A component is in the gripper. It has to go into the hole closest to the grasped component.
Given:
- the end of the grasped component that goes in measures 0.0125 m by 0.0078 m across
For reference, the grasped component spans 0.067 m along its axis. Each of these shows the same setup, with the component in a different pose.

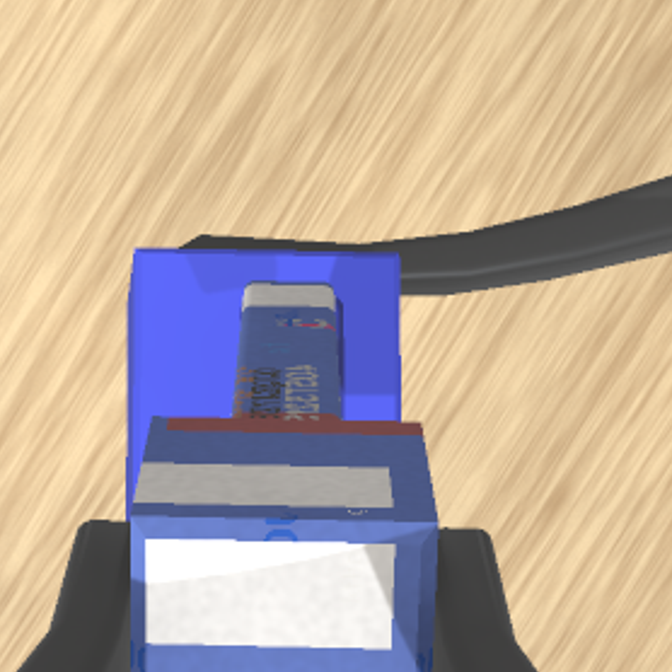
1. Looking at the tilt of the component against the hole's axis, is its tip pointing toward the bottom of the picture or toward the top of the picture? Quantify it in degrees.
up, 28 degrees

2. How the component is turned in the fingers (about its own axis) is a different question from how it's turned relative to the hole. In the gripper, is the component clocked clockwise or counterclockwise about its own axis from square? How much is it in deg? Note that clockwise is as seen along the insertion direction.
0 degrees

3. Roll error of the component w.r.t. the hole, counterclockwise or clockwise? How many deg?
0 degrees
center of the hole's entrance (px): (292, 366)

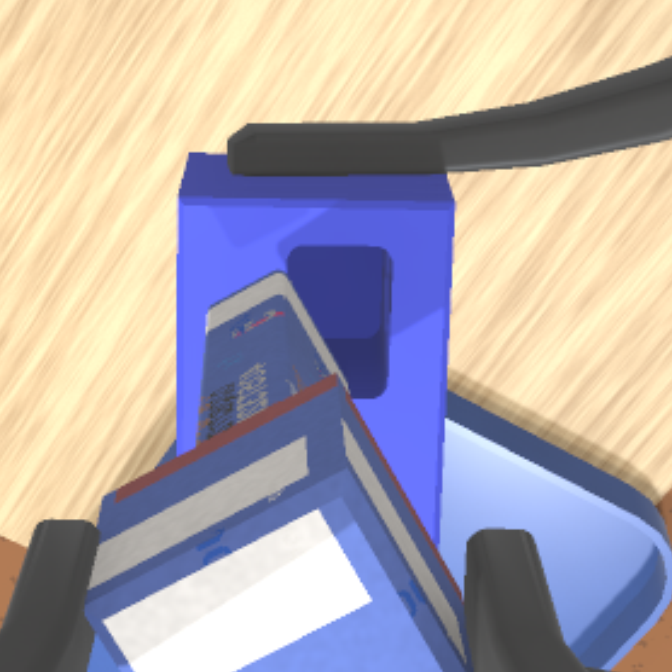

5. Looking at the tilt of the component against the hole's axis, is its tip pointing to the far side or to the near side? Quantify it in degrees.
0 degrees

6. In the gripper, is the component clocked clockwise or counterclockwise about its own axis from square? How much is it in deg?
counterclockwise, 30 degrees

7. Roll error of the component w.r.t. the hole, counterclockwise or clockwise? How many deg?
counterclockwise, 30 degrees
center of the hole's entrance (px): (337, 322)

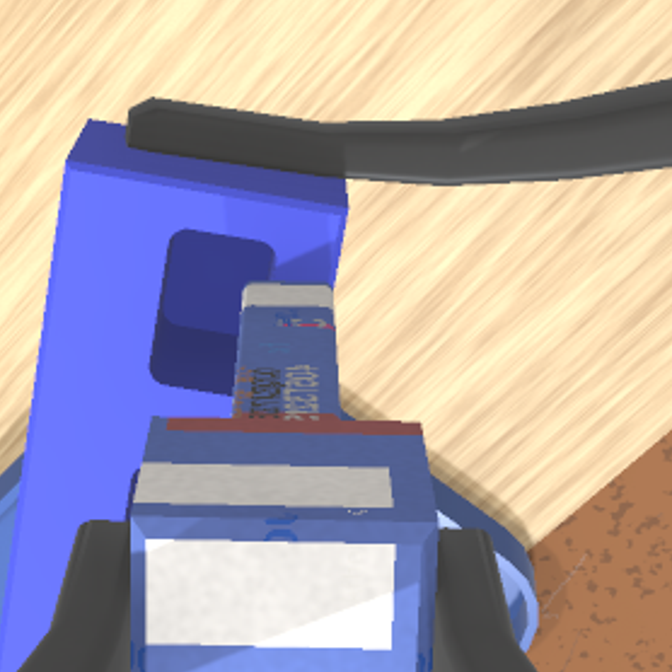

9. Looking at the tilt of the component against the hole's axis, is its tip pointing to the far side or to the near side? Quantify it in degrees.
0 degrees

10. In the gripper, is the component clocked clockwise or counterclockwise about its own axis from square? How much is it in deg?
0 degrees

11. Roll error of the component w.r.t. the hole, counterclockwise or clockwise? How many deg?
counterclockwise, 9 degrees
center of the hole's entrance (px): (212, 314)

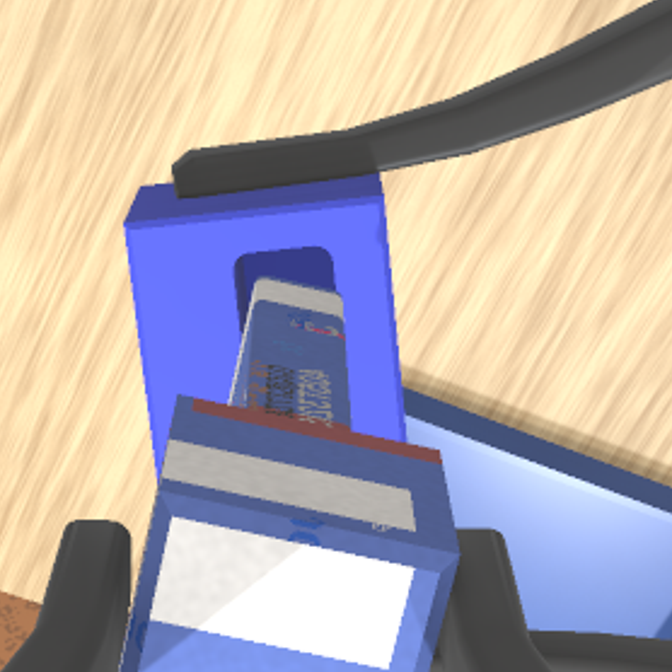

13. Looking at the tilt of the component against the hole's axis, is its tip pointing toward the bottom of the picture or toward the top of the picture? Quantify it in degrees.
up, 2 degrees

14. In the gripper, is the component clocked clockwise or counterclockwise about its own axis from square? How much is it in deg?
clockwise, 11 degrees

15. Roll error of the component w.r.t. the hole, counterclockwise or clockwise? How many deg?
clockwise, 19 degrees
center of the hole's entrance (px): (289, 322)

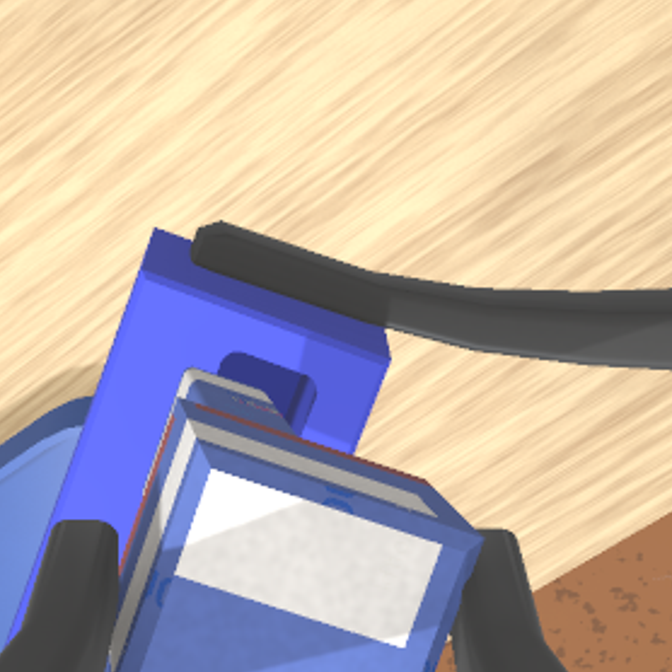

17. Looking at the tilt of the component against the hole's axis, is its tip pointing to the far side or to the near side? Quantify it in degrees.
far side, 7 degrees

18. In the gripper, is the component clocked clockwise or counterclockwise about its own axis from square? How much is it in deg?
clockwise, 18 degrees

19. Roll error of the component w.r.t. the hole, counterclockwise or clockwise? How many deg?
counterclockwise, 1 degree
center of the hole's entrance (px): (248, 432)

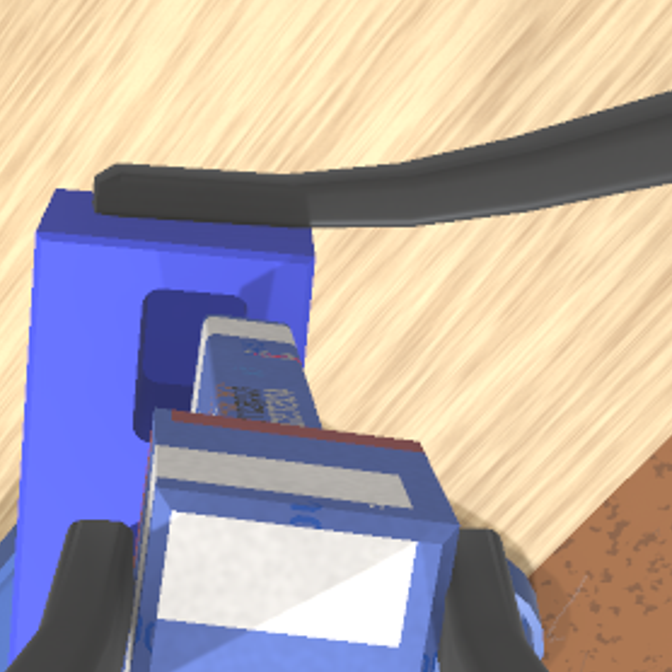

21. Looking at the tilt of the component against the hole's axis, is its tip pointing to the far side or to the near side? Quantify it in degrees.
far side, 2 degrees

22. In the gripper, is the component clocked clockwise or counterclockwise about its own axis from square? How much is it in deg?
clockwise, 7 degrees

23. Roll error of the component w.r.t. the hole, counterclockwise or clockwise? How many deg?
clockwise, 3 degrees
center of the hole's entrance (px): (190, 369)

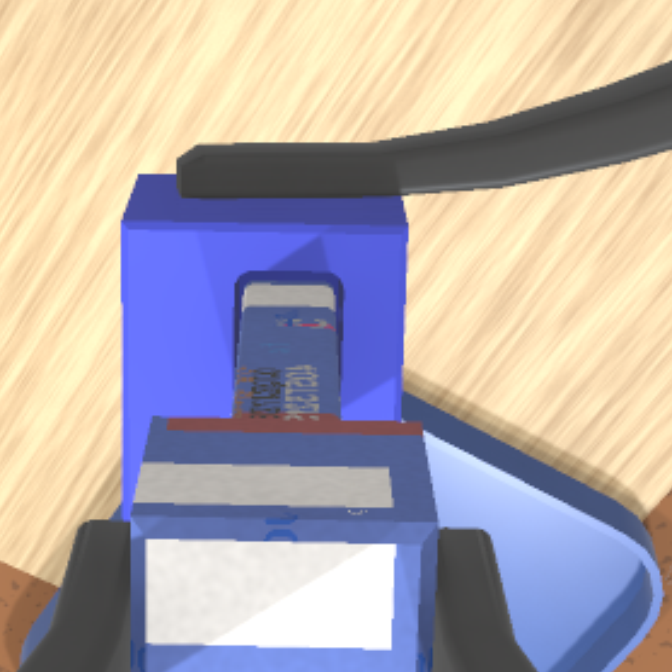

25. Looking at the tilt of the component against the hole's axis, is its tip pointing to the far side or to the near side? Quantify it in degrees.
0 degrees

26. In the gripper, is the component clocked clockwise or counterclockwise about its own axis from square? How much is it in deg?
0 degrees

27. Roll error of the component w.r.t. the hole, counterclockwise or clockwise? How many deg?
0 degrees
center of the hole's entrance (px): (287, 350)

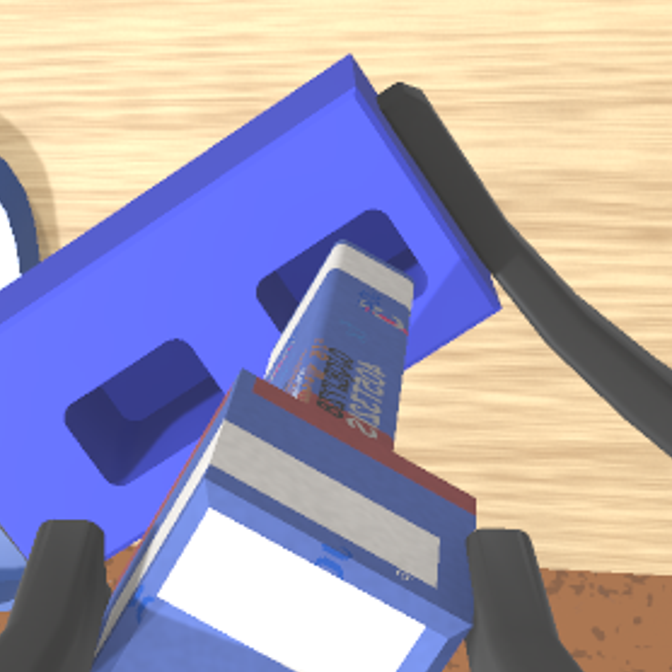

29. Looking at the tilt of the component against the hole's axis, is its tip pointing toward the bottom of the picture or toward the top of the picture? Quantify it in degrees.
up, 3 degrees

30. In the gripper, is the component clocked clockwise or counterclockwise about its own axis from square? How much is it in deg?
clockwise, 28 degrees

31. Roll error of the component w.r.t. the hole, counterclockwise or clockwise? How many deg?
counterclockwise, 27 degrees
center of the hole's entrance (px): (341, 287)
